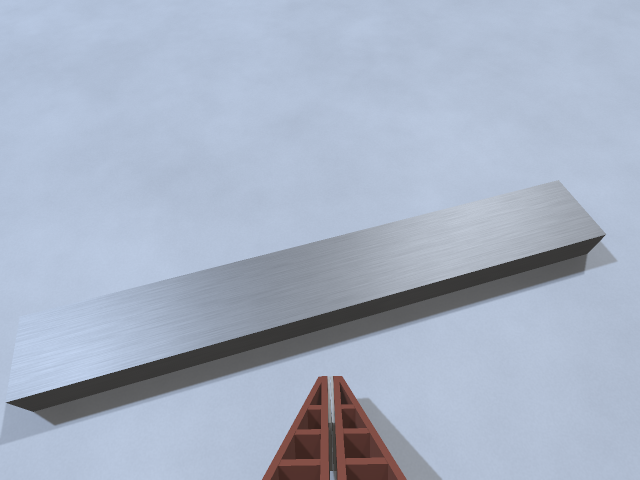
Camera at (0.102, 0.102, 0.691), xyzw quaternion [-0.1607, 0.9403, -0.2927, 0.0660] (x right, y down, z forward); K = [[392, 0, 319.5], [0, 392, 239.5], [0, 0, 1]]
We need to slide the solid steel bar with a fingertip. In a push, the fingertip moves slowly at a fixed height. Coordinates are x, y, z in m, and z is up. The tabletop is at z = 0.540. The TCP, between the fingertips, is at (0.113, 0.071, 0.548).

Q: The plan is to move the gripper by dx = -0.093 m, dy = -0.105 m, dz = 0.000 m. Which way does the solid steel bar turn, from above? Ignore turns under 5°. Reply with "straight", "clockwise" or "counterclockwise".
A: straight

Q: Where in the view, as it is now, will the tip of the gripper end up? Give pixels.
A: (610, 235)
